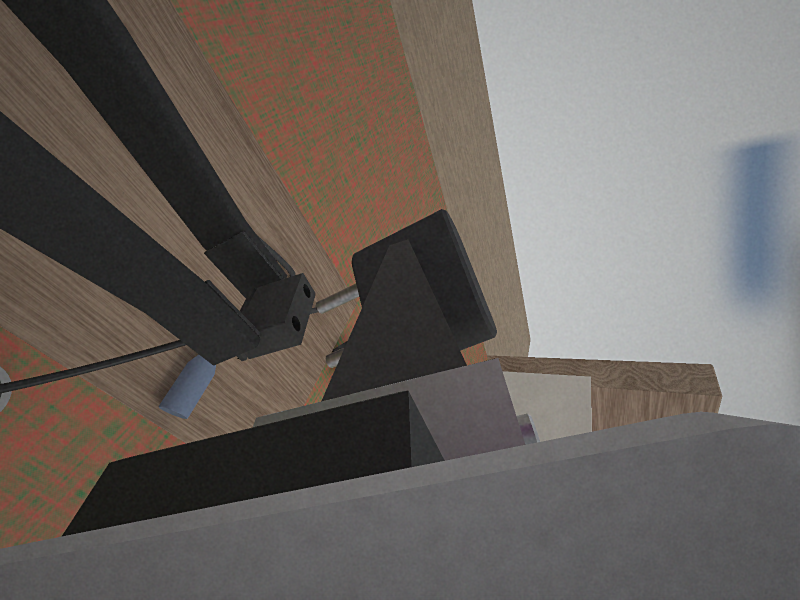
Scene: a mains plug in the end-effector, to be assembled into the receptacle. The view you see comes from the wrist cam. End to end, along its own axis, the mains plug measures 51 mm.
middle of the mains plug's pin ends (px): [323, 334]
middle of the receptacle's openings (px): [301, 306]
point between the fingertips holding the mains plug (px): [417, 288]
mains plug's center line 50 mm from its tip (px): [467, 270]
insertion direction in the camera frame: [-0.94, 0.27, 0.20]
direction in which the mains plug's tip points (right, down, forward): [-0.88, 0.39, 0.29]
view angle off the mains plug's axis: 61.1 deg
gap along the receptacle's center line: 9.2 mm
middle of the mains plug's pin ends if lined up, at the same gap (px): [325, 299]
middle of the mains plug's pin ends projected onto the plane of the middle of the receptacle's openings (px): [298, 341]
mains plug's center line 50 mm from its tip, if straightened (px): [475, 290]

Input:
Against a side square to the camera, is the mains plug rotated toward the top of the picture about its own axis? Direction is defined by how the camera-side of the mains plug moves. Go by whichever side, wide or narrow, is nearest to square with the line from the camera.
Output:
yes

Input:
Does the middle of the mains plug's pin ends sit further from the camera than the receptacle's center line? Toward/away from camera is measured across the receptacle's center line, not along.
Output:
no

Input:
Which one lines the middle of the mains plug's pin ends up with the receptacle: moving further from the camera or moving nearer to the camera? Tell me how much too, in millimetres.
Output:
further, 10.3 mm

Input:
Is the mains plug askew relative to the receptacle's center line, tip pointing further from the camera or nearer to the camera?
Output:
further

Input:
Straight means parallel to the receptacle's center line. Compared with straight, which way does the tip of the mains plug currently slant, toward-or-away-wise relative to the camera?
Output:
Away from the camera

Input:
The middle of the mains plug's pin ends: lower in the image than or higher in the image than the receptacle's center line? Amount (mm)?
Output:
lower, 11.1 mm

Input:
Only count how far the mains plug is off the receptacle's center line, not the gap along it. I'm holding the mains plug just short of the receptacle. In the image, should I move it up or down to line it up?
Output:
up

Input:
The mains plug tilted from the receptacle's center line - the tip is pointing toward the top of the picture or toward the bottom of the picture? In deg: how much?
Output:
down, 7.4 deg

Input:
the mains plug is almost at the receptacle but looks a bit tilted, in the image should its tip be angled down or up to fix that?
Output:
its tip should be angled up.

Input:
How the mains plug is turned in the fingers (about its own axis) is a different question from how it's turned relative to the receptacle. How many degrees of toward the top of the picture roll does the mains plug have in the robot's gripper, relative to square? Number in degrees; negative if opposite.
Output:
-30.8

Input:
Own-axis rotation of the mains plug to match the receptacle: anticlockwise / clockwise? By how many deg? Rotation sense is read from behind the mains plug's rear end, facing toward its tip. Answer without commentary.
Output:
clockwise, 30.7 deg

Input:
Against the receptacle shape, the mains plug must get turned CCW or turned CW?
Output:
CW
